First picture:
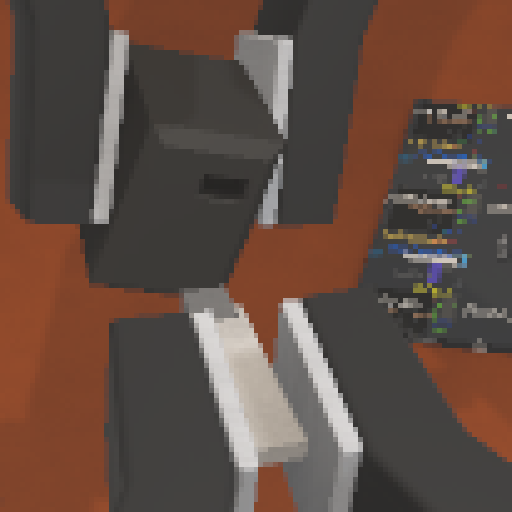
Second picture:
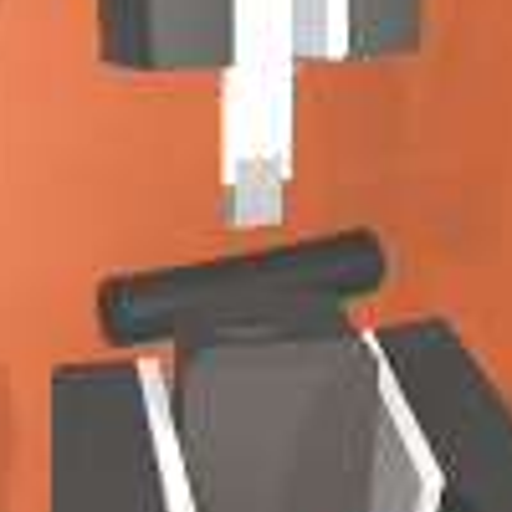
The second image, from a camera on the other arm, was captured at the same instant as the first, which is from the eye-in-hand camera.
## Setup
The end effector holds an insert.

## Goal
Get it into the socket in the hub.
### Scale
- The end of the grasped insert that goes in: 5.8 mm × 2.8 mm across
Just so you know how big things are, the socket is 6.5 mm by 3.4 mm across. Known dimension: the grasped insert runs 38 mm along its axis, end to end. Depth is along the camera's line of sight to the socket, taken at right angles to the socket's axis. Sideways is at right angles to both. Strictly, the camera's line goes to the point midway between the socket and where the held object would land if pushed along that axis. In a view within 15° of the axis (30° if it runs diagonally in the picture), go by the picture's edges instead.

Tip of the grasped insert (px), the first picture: [202, 297]
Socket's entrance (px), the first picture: [223, 189]
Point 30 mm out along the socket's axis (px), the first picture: [272, 313]
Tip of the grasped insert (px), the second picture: [253, 223]
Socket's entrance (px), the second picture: [251, 332]
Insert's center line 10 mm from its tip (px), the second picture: [255, 141]
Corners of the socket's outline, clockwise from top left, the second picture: [220, 329], [279, 326], [283, 334], [222, 337]
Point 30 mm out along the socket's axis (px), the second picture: [256, 65]
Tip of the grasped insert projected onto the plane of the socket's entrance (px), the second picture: [250, 306]
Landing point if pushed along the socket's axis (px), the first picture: [189, 256]

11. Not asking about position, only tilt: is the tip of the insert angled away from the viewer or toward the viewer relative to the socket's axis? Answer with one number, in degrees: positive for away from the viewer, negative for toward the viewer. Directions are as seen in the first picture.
5

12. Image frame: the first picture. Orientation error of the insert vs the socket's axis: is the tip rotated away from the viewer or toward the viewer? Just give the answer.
Away

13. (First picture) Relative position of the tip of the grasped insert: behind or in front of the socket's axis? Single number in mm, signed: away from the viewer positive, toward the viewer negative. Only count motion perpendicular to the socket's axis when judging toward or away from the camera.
9

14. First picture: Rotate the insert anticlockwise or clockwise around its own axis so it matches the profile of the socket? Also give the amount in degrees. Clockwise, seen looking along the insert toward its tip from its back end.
Can't tell exactly from this view: somewhere between 45° clockwise and 11° clockwise. I'd look again from closer, or from another side.

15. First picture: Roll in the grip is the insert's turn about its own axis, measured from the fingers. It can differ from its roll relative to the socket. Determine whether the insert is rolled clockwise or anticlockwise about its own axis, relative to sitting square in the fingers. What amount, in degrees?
Hard to tell from this view: somewhere between 12° clockwise and 22° anticlockwise. I'd look again from closer, or from another side.

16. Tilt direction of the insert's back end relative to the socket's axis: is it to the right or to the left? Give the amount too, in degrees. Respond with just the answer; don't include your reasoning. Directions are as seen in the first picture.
Right, 3°

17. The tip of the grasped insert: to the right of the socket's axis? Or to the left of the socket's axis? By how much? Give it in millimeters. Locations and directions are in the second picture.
0 mm
